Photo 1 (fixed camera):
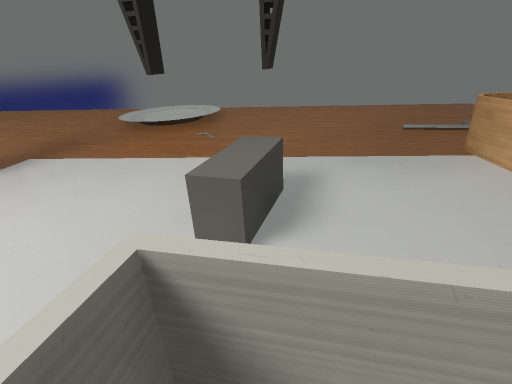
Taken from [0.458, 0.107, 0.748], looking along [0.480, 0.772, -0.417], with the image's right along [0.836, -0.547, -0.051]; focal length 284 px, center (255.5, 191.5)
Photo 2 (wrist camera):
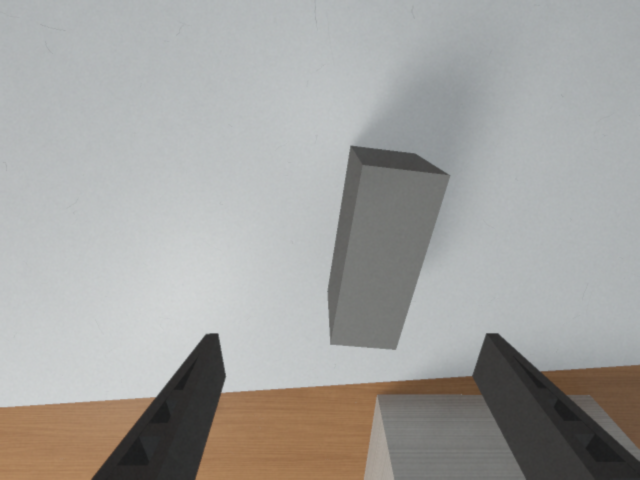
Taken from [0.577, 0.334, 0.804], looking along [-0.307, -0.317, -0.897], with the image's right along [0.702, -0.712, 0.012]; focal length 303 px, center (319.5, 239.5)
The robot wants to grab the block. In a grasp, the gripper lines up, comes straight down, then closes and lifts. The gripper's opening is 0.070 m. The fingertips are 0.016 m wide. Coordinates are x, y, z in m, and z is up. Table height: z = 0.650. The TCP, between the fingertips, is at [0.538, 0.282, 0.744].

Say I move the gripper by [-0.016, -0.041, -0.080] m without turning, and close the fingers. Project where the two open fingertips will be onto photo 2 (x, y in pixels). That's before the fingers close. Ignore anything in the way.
[304, 296] and [426, 296]

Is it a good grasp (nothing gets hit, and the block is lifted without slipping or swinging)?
Yes.

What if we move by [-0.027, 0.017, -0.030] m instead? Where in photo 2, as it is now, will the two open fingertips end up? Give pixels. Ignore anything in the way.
[162, 307] and [351, 307]
